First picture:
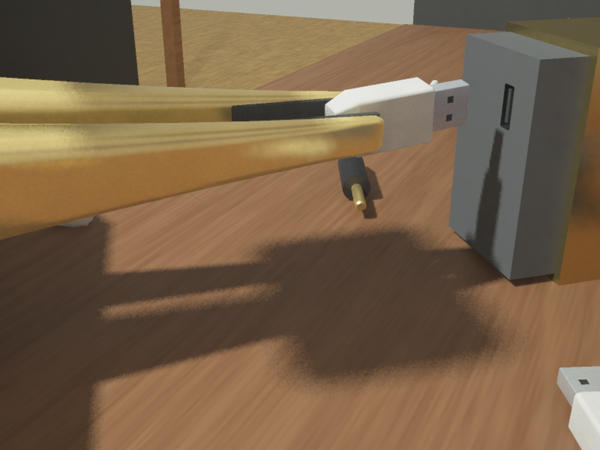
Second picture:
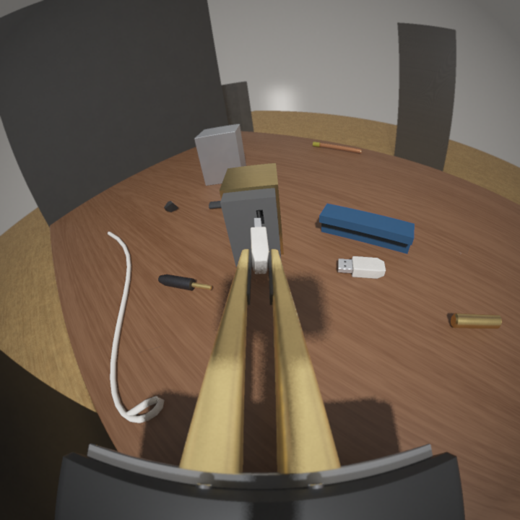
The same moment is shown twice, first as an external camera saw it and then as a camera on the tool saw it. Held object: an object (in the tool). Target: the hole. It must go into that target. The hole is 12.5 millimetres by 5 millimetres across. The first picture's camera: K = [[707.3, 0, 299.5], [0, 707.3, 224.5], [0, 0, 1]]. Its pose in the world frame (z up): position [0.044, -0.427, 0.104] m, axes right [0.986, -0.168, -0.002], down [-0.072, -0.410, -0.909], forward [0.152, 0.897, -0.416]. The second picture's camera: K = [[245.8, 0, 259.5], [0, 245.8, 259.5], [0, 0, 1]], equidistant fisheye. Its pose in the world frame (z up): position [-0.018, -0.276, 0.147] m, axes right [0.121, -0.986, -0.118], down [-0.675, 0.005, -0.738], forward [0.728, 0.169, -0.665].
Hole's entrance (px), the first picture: (507, 107)
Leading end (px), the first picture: (463, 102)
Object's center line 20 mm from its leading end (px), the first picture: (398, 114)
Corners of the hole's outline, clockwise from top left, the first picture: (505, 82), (514, 86), (509, 131), (500, 126)
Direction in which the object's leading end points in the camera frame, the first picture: [0.94, -0.22, 0.27]
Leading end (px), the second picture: (257, 224)
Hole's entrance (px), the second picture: (260, 217)
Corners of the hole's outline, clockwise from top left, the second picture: (255, 210), (262, 209), (264, 223), (258, 224)
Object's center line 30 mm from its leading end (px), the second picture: (259, 255)
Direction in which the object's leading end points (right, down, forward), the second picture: [-0.06, -0.72, 0.69]
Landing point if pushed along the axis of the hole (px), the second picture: (257, 215)
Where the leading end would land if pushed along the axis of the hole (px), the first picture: (504, 99)

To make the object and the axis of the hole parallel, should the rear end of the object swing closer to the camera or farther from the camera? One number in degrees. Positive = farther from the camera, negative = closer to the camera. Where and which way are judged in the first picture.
3

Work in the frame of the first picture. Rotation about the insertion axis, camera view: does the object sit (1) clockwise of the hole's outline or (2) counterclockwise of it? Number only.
1

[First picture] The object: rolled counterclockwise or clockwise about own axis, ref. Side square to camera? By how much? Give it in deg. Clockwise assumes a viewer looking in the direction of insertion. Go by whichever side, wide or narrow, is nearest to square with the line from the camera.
Clockwise, 26°

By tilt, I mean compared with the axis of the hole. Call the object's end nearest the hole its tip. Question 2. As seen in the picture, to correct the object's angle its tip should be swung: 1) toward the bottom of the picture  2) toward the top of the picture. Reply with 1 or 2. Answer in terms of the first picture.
1

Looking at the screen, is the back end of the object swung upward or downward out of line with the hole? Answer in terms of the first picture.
downward

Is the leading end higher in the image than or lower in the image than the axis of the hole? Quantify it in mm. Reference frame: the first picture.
Higher, 2.2 mm

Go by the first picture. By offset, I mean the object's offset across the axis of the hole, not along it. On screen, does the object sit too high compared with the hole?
Yes

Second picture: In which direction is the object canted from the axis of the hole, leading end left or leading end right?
Left

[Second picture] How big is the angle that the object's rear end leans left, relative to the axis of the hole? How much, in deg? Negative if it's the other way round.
-5

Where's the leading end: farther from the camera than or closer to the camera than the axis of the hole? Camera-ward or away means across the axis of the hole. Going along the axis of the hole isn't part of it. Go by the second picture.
Closer
